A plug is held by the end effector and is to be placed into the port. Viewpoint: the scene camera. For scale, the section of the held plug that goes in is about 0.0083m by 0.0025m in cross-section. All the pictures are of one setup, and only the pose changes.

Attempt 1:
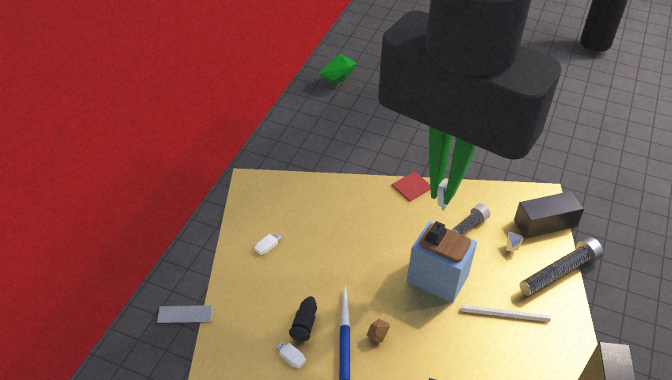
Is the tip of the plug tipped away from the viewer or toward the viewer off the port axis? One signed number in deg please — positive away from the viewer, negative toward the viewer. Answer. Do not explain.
-4

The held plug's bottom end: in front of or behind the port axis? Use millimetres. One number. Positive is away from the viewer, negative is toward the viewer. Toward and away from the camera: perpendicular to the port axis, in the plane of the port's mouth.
+9.7
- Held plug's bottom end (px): (444,207)
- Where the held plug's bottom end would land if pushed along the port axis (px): (441,220)

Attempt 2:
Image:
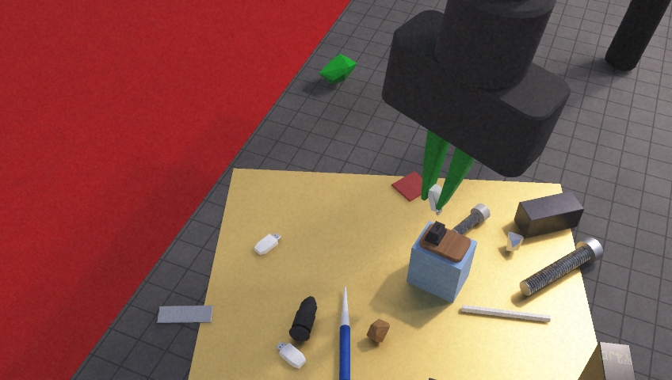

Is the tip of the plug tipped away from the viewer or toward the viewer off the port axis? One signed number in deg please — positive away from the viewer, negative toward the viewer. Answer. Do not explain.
-6

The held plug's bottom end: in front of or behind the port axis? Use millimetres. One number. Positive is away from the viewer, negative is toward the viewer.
-2.1
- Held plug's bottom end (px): (439,213)
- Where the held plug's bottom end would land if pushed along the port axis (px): (436,229)

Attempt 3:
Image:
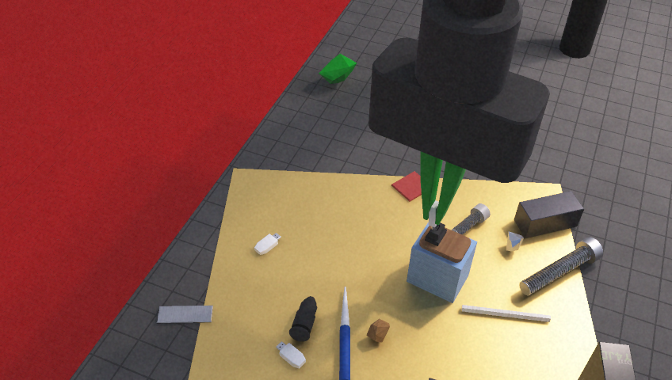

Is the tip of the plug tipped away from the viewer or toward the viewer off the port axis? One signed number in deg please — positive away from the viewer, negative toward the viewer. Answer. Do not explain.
-1

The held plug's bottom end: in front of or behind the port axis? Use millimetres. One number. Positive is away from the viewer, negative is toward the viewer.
+0.2
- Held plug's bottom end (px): (434,226)
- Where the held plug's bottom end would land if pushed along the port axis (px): (434,227)

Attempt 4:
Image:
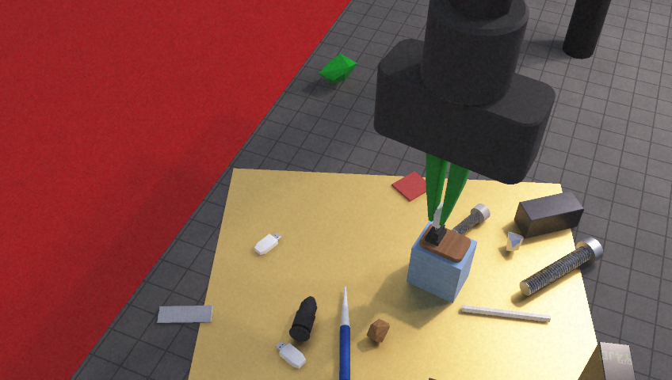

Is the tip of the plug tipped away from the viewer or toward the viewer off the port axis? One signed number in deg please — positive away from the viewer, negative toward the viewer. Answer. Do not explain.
0

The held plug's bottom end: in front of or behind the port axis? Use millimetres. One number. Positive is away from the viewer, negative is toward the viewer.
0.0
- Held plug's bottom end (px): (437,227)
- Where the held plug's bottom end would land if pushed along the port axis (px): (437,227)

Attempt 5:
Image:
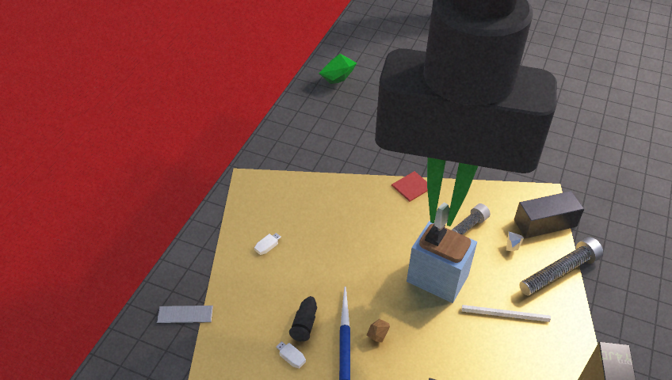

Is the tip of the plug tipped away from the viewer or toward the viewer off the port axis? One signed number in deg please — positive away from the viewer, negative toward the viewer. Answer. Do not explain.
-2

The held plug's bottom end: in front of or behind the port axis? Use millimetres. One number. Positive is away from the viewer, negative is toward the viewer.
-0.4
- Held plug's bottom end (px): (440,228)
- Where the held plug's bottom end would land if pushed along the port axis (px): (440,228)

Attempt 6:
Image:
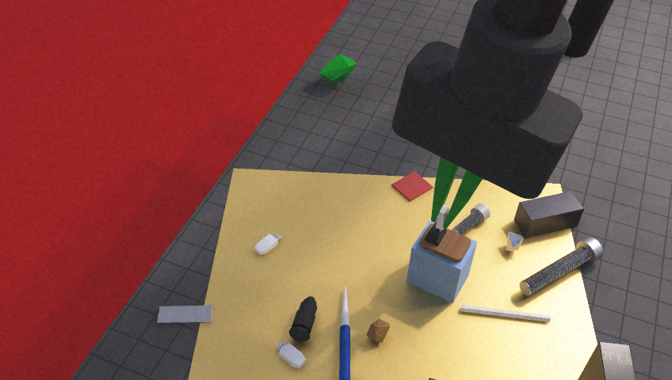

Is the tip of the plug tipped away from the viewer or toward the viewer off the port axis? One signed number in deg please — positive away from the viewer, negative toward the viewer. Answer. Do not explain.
+5

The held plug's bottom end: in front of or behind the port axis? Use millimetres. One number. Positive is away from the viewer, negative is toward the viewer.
-0.3
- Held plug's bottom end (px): (441,228)
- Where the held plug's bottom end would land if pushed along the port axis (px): (441,228)
